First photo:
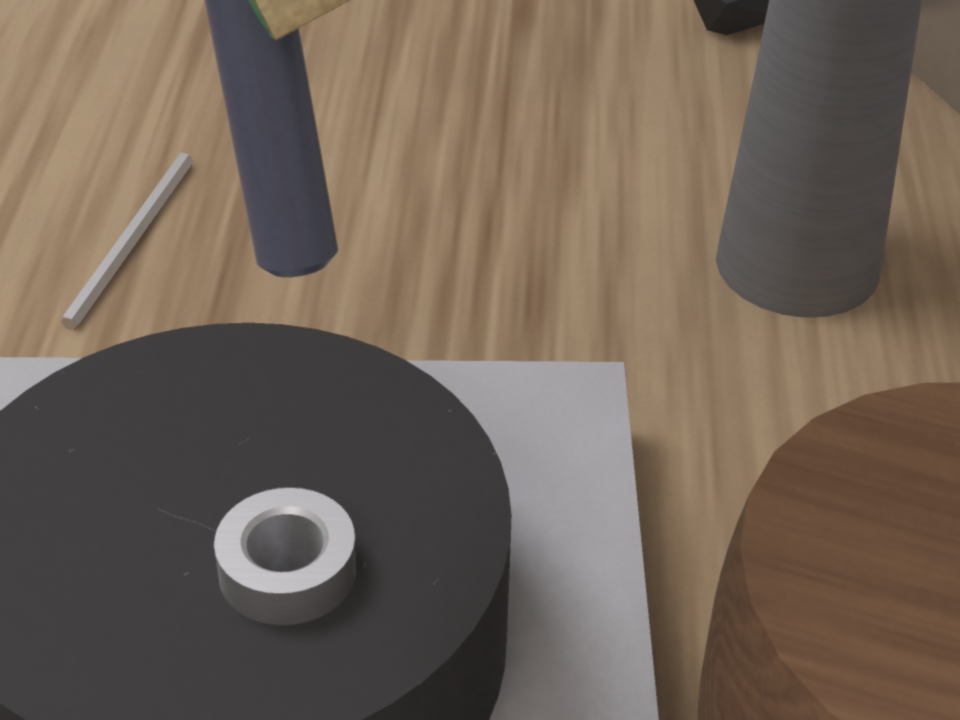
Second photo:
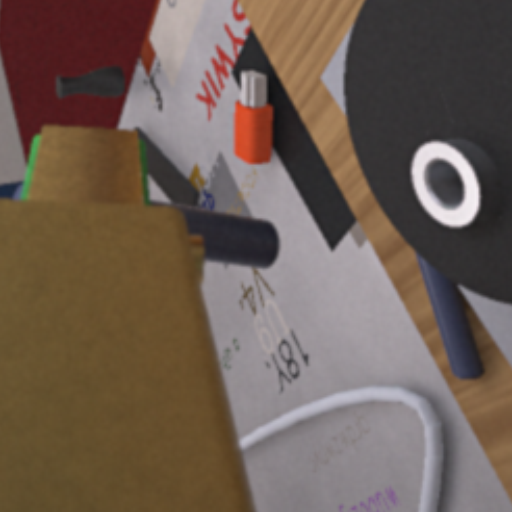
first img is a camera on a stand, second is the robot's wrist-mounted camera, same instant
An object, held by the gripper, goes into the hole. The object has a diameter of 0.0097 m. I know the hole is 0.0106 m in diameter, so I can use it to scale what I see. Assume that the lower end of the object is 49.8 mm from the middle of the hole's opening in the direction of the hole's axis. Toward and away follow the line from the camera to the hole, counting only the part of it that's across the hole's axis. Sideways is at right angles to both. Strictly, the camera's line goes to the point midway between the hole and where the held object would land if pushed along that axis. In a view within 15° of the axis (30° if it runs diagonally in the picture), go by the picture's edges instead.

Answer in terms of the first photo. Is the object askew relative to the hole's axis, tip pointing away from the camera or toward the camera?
toward
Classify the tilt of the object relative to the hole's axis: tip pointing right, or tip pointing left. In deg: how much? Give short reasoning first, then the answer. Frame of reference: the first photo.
Tip at [299, 266]
30 mm back along its center line: [251, 13]
If it were straight, that would be at [282, 45]
The difference has a component of 27.7 px left
At about 9.34 px/mm, that's 27.7 / 9.34 = 3.0 mm
Its rear end leans asin(3.0 / 30) = 6° that way, so its tip points right
Answer: right, 6°
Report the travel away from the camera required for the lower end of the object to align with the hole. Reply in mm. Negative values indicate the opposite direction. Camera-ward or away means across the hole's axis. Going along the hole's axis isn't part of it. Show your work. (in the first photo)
The first photo: tip at [299, 266], hole at [284, 538]
The second photo: tip at [268, 244], hole at [443, 183]
Let g be the gap along the axis, d the offset away from the first photo's camera, and s the offset to the right in the first photo
s ≈ 4.7 mm
In the first photo it looks 31.5 mm out along the axis: 0.67 g + 0.75 d - 0.01 s = 31.5
In the second photo it looks 35.8 mm out along the axis: 0.73 g - 0.58 d - 0.37 s = 35.8
Solving: g = 49.6 mm, d = -2.3 mm
Answer: 2.3
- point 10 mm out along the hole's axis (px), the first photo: [279, 489]
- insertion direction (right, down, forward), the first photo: [-0.01, 0.74, 0.68]
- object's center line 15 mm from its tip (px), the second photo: [210, 235]
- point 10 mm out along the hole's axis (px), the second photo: [410, 190]
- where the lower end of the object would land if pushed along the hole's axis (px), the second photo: [454, 206]
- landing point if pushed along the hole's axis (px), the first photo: [320, 547]
